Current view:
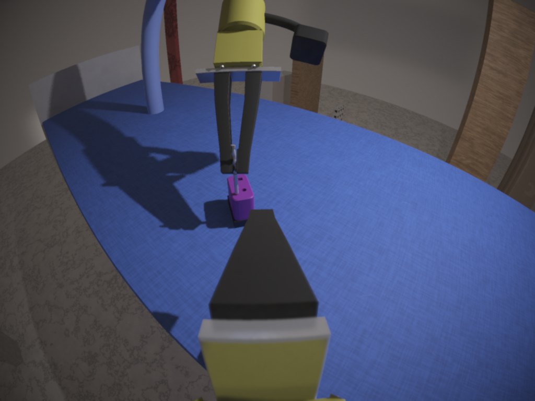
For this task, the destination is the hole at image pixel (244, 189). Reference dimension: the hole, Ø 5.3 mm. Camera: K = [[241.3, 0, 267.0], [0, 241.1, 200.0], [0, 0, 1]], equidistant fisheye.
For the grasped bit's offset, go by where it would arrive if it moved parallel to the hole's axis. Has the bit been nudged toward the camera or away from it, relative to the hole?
Toward it
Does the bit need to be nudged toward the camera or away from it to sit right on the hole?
Away from it
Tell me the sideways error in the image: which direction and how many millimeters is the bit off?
Left, 8 mm
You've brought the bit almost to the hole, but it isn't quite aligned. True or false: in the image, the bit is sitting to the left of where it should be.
True
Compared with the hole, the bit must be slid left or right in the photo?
Right
